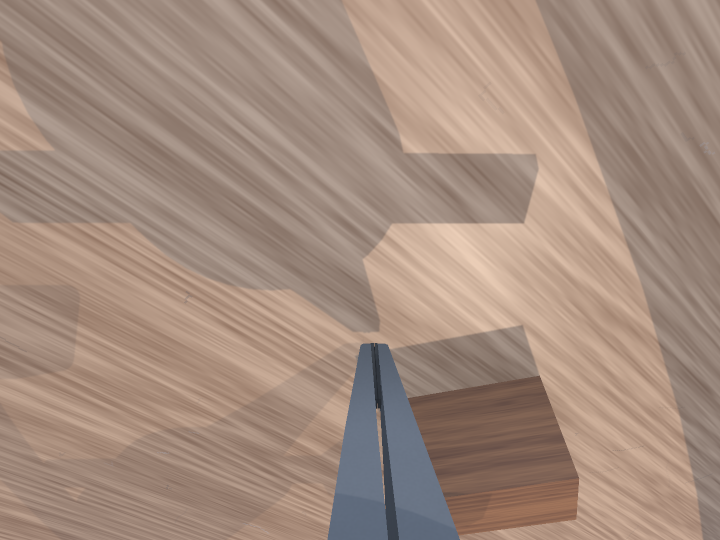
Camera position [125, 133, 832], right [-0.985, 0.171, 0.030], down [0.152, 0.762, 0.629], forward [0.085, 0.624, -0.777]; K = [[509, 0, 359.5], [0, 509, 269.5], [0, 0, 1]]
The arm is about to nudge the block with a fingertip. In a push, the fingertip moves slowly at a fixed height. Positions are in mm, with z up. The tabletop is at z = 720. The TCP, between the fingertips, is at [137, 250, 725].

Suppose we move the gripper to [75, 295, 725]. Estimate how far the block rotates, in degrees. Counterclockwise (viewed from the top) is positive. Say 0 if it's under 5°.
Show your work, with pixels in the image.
The push goes from [373, 347] to [568, 408].
In the image, it goes mostly right.
The center of mass is at [479, 456]. Projected to the push's height, it's at [471, 422].
The push's line passes above the center of mass.
Pushing right, above the center of mass, turns it clockwise.
Answer: -29

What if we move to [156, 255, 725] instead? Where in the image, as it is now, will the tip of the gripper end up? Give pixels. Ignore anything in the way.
[317, 365]

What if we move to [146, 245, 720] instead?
[342, 329]

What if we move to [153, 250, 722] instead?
[325, 346]
